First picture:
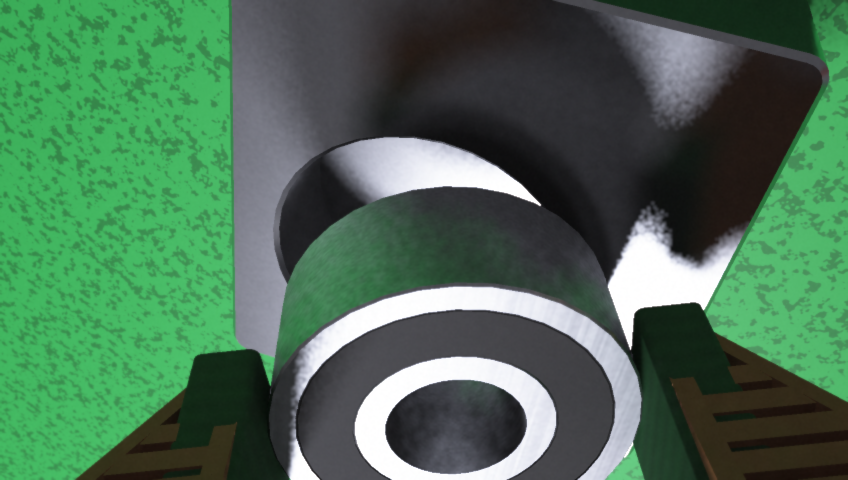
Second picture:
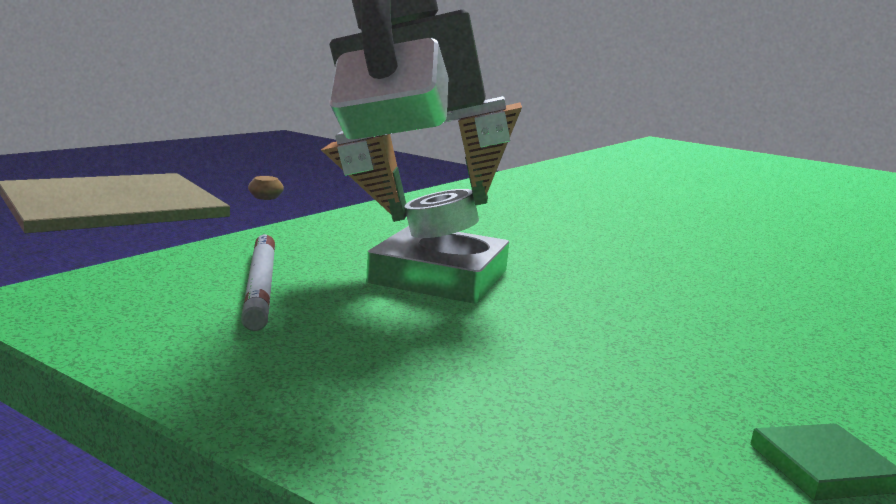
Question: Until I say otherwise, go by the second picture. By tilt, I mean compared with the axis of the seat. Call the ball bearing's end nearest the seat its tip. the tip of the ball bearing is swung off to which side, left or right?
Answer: right
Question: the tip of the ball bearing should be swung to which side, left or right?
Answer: left
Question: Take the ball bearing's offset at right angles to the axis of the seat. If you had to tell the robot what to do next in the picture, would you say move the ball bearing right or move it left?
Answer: I'd say move it right.
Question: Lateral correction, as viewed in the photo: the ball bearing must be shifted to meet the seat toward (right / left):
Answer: Right
